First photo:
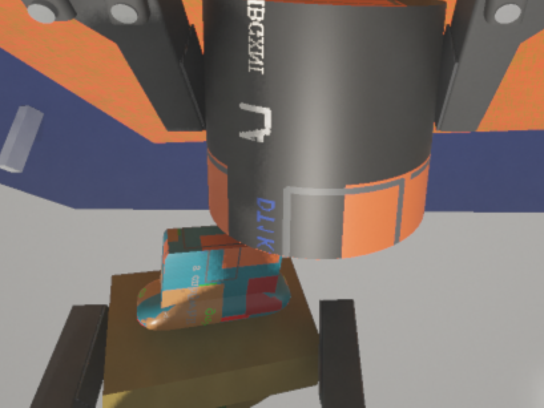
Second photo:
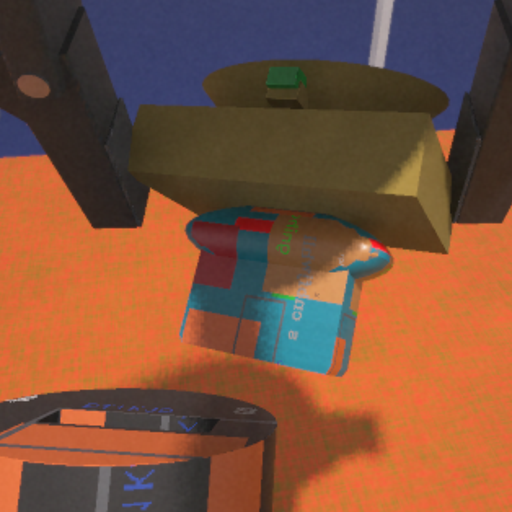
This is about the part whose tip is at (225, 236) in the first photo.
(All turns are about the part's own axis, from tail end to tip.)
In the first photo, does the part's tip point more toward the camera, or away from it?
toward

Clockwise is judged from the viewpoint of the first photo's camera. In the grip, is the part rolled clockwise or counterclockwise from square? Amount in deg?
counterclockwise, 19.6°
